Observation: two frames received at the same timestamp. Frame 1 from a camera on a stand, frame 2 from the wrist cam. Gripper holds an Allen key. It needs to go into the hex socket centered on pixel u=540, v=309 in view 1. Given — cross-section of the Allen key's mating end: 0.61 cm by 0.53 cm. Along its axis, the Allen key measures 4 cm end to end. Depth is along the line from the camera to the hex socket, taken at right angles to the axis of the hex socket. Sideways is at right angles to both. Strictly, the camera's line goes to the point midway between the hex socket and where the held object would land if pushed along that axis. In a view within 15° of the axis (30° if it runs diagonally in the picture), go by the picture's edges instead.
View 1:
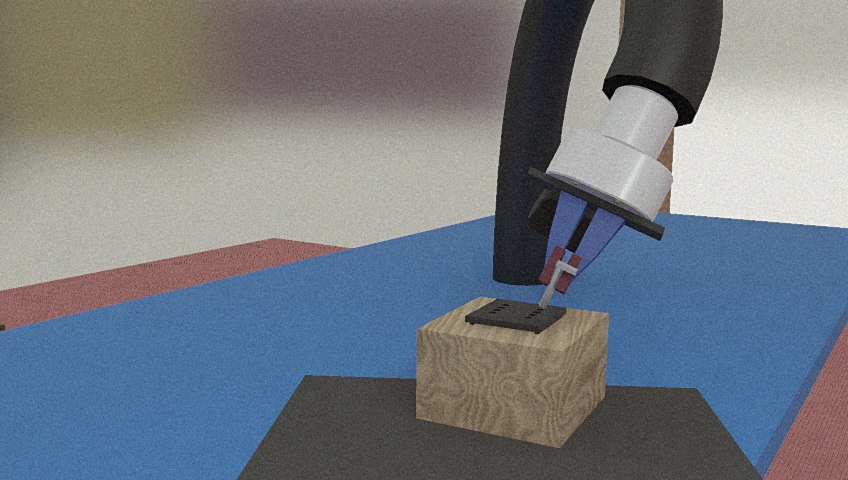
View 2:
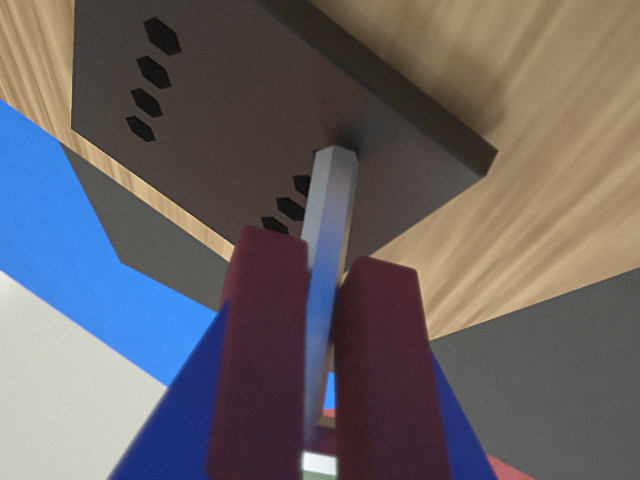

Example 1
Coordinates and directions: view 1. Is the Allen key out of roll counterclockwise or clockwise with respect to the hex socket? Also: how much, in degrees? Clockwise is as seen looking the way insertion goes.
Counterclockwise, 4°
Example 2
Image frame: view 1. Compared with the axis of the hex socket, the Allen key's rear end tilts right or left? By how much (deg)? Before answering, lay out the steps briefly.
Tip at (542, 307)
30 mm back along its center line: (557, 272)
If it were straight, that would be at (543, 268)
The difference has a component of 13.9 px right
At about 1.34 px/mm, that's 13.9 / 1.34 = 10.4 mm
Its rear end leans asin(10.4 / 30) = 20° that way, so its tip points left
=> Right, 20°
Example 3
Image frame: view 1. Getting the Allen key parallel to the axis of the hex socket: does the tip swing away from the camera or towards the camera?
Towards
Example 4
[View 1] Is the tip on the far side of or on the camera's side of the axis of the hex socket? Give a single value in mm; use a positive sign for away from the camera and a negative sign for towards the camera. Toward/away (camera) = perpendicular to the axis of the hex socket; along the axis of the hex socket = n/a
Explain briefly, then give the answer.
View 1: tip at (542, 307), hex socket at (540, 309)
View 2: tip at (338, 156), hex socket at (331, 164)
Let g be the gap along the axis, d the offset away from view 1's camera, and s the offset to the right in view 1
s ≈ 1.2 mm
In view 1 it looks 2.0 mm out along the axis: 0.97 g + 0.25 d = 2.0
In view 2 it looks -1.4 mm out along the axis: 0.82 g - 0.55 d - 0.15 s = -1.4
Solving: g = 1.1 mm, d = 3.8 mm
=> 3.8
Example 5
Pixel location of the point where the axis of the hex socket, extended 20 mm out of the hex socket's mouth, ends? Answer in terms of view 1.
(541, 284)
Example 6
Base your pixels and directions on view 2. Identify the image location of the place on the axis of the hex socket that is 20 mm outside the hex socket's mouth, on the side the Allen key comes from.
(256, 273)
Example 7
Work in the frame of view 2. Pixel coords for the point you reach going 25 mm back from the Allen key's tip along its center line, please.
(309, 336)
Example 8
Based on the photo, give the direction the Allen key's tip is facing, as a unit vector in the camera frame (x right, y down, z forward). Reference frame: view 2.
[0.15, -0.90, 0.41]
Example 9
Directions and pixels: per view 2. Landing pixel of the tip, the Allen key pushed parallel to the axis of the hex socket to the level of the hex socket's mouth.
(341, 150)
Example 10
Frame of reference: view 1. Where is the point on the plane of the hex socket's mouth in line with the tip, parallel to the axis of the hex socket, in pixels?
(542, 308)
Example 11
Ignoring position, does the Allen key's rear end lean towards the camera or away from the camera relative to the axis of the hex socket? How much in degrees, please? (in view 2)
Away, 2°
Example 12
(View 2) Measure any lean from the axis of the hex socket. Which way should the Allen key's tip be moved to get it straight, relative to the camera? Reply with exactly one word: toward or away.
away
